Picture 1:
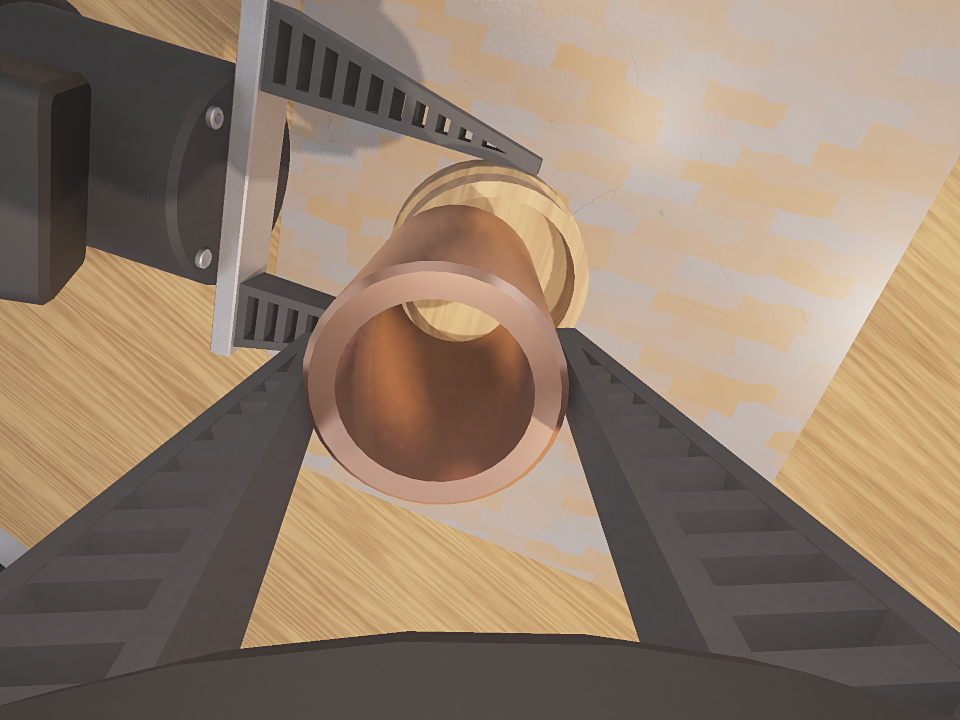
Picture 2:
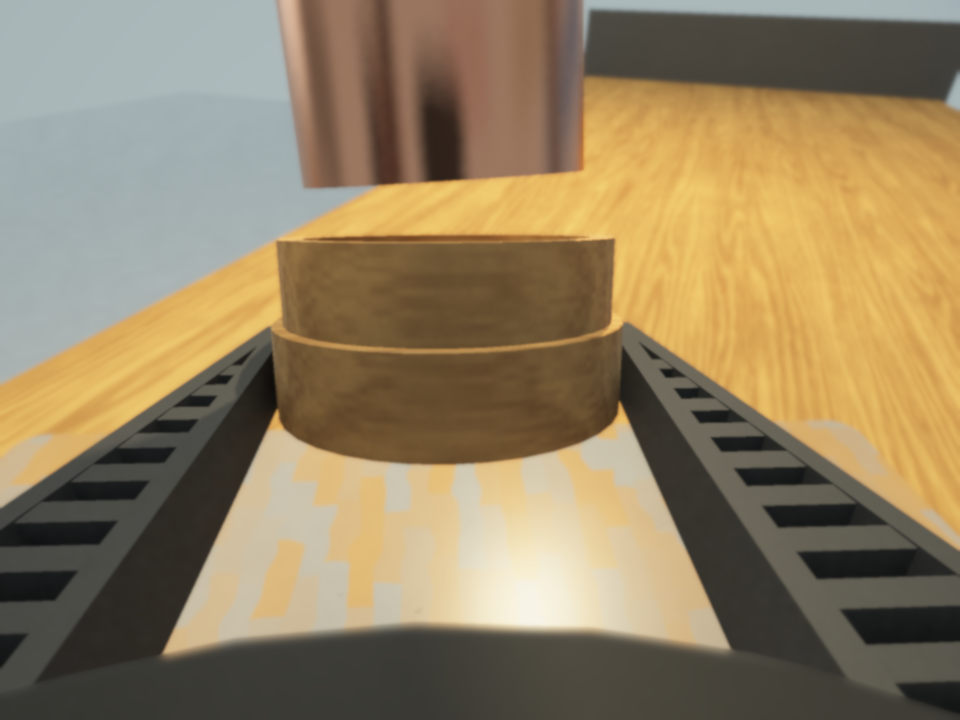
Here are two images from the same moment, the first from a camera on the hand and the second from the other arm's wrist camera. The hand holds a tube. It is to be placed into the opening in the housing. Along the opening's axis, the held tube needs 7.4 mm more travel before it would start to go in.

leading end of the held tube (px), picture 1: [456, 286]
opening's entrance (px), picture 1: [489, 284]
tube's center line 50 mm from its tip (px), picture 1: [438, 376]
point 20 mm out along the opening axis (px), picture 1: [496, 316]
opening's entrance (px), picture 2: [448, 237]
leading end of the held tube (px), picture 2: [444, 178]
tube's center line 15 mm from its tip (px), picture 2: [434, 45]
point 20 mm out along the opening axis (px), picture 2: [445, 84]
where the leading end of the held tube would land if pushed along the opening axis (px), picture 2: [445, 238]
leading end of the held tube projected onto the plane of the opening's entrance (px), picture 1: [455, 275]
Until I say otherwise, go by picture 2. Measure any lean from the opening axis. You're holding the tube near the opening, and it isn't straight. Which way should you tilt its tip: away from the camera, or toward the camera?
toward
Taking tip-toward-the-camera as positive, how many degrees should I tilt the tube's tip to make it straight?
4.8 degrees
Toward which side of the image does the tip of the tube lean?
Right
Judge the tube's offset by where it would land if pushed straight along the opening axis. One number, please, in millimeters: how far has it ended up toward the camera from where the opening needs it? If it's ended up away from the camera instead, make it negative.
+8 mm
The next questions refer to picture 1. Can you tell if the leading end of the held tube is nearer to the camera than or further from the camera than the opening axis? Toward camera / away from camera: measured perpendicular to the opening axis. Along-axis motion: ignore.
nearer
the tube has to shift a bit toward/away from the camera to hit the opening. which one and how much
away, 3 mm
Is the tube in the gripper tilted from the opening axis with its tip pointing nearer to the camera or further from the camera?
further
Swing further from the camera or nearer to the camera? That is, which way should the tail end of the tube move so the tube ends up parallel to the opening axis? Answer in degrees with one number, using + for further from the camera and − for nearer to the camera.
+5.0
